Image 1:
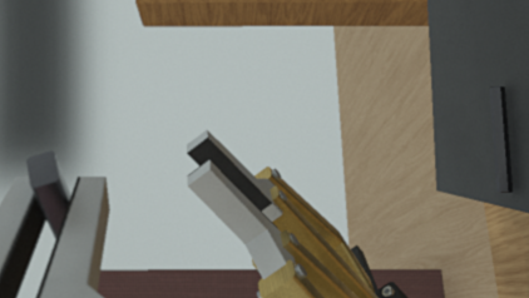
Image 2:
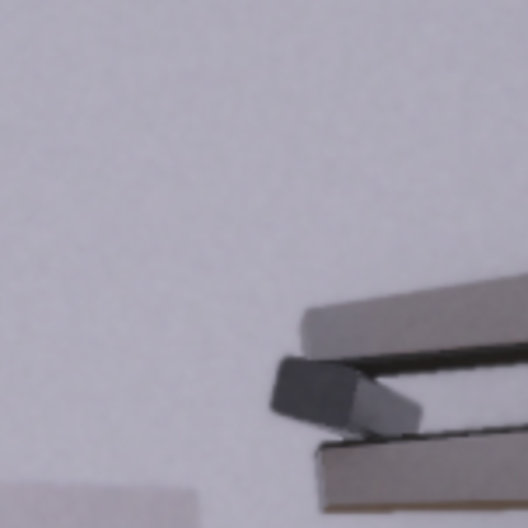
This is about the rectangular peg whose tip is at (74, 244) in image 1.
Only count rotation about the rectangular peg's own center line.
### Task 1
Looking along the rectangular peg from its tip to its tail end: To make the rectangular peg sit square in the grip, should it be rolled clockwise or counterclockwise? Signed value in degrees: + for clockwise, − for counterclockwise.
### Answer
-20
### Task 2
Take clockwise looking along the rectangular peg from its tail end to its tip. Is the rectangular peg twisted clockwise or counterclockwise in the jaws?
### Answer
counterclockwise
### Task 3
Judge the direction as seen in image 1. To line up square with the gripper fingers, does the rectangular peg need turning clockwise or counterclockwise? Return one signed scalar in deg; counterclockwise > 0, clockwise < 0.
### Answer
-20
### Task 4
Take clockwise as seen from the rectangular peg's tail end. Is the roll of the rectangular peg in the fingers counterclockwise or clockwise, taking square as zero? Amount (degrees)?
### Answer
counterclockwise, 20 degrees
